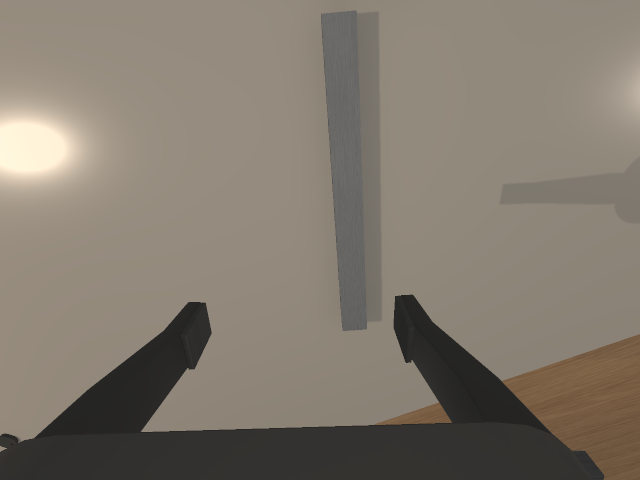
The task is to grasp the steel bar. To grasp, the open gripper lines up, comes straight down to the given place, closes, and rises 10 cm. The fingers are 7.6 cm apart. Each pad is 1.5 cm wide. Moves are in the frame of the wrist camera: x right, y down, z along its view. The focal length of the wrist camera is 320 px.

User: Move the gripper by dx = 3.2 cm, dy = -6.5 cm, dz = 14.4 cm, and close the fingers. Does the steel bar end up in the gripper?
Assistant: Yes.

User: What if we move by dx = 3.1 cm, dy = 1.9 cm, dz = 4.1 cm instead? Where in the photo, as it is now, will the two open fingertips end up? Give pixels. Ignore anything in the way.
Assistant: [292, 334] and [432, 329]

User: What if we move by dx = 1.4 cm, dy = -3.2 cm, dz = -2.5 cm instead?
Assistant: [224, 240] and [451, 232]

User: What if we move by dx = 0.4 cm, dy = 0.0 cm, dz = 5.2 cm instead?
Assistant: [247, 295] and [380, 291]

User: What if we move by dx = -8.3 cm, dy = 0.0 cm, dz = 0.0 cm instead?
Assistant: [7, 317] and [191, 311]

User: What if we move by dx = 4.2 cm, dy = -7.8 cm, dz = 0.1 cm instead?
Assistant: [312, 130] and [495, 123]

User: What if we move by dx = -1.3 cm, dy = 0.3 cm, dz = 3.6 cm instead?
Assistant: [209, 306] and [353, 301]

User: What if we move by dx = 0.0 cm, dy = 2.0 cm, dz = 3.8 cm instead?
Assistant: [233, 338] and [377, 334]

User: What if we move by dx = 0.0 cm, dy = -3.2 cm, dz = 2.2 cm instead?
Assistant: [225, 239] and [383, 234]
